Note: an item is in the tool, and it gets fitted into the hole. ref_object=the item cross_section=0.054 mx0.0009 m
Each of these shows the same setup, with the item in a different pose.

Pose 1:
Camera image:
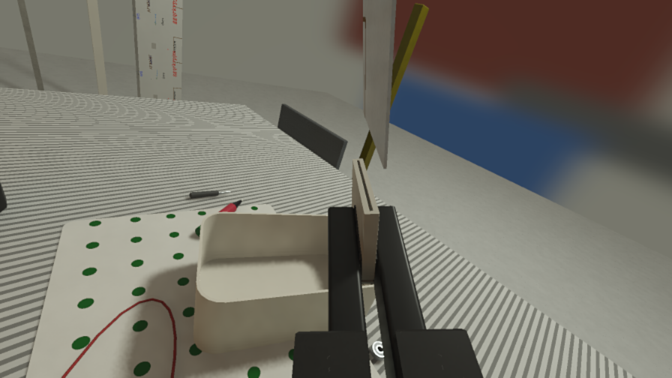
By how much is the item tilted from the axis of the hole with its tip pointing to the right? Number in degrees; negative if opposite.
1.9
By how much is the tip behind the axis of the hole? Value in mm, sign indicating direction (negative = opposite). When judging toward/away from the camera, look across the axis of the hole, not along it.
-19
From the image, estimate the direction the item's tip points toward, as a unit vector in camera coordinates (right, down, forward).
[0.07, 0.83, 0.55]
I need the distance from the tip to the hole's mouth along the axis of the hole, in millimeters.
28 mm

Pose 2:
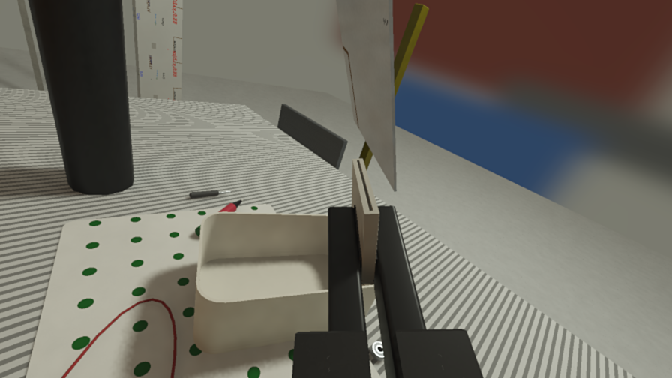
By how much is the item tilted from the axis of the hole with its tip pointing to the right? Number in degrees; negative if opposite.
7.4
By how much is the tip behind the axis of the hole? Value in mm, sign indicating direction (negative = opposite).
-3
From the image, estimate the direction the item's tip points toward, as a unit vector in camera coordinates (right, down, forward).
[0.19, 0.67, 0.72]
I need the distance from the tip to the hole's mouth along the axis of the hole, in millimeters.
17 mm

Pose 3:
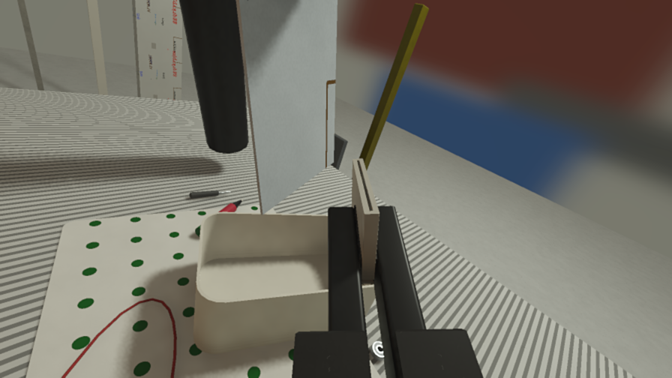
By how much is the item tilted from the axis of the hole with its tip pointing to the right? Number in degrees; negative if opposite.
-2.0
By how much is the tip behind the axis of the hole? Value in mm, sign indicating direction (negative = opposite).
-23
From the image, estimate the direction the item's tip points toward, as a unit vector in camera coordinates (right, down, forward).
[-0.02, 0.90, 0.44]
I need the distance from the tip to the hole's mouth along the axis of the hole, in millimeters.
10 mm
